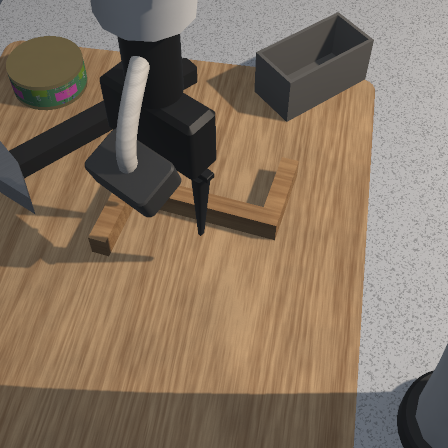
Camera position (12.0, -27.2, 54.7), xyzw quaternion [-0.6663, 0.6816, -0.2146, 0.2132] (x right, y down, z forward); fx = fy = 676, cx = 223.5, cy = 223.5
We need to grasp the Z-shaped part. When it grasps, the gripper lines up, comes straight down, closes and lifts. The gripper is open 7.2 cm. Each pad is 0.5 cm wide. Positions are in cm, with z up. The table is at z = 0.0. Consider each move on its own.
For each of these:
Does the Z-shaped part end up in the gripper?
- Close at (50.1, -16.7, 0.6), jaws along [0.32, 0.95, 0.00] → Yes.
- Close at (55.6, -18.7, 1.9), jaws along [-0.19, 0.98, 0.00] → No.
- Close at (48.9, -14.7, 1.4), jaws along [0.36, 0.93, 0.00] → Yes.
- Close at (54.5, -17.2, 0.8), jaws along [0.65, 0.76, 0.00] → Yes.
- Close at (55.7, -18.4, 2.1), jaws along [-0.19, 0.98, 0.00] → No.
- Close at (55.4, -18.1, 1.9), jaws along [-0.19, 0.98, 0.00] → No.
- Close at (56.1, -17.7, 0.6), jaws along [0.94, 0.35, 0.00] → Yes.
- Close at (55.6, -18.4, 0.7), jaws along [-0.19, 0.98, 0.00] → No.
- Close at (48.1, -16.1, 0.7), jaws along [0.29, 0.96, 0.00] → Yes.
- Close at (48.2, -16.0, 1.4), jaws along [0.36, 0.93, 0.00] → Yes.
